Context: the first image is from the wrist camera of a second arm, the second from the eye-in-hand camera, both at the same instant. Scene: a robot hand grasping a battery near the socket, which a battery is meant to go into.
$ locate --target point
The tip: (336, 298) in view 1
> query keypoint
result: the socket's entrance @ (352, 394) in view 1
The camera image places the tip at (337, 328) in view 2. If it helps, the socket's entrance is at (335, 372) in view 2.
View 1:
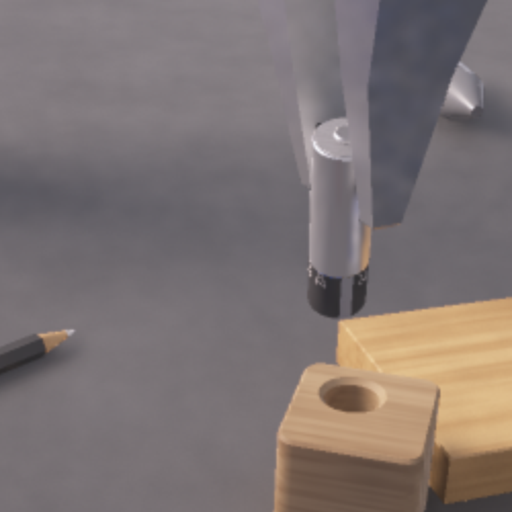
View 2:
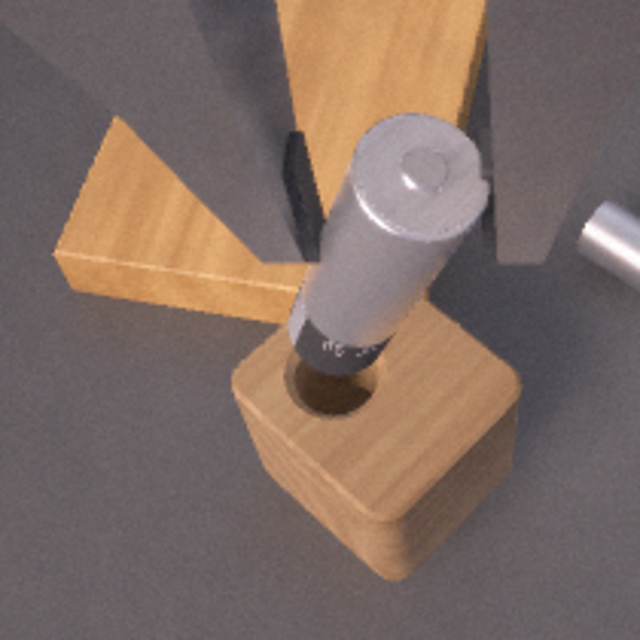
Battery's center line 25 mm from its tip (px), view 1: (340, 223)
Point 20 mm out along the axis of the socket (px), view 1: (358, 328)
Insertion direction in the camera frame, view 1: [-0.03, 0.86, 0.50]
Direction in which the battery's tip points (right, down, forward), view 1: [0.01, 0.66, 0.76]
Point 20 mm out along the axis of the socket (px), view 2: (323, 314)
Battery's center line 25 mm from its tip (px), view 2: (372, 264)
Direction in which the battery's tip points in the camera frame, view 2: [-0.32, 0.33, 0.89]
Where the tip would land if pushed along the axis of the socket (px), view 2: (355, 424)
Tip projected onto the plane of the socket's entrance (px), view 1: (328, 410)
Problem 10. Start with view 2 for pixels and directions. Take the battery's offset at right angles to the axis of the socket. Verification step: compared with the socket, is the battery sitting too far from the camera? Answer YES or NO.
NO
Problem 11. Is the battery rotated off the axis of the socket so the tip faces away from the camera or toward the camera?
Away
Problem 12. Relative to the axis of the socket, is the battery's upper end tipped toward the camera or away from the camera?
Toward
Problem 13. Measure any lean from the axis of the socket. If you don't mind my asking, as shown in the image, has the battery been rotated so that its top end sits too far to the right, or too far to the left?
Its top end sits 12° too far to the right.
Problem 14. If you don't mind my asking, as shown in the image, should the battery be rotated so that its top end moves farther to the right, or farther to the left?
Its top end should move 12° farther to the left.
